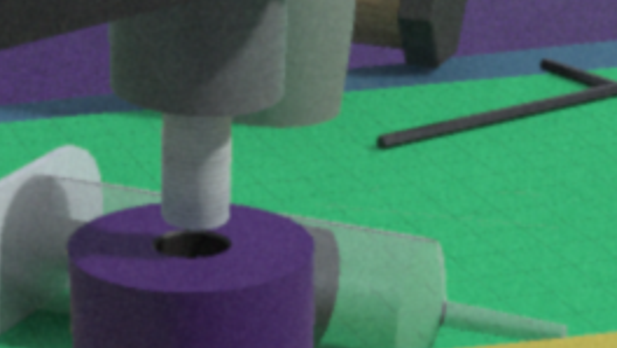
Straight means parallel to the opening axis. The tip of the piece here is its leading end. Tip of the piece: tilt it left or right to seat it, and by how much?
Right by 2°
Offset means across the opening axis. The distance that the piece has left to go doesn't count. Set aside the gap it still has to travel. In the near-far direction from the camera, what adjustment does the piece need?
Move it farther from the camera.
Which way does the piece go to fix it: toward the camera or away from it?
Away from the camera, 1.4 mm.
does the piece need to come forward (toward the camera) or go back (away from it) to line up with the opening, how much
back, 1.4 mm
